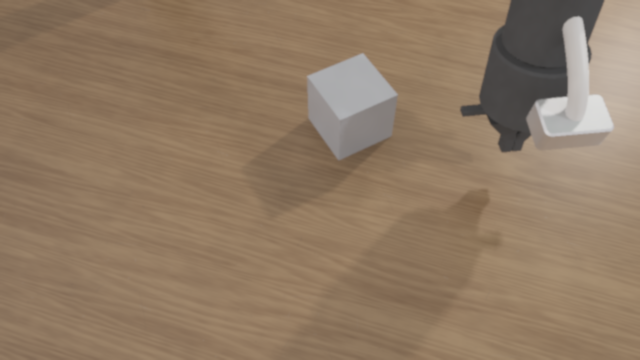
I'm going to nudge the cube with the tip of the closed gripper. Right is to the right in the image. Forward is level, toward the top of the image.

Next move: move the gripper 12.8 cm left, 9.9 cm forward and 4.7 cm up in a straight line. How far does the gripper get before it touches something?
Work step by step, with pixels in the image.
Path of the gripper's tip: (509, 147) to (370, 35)
Height above the table: 3.2 cm to 7.9 cm
Nothing is in the way.
Answer: All the way
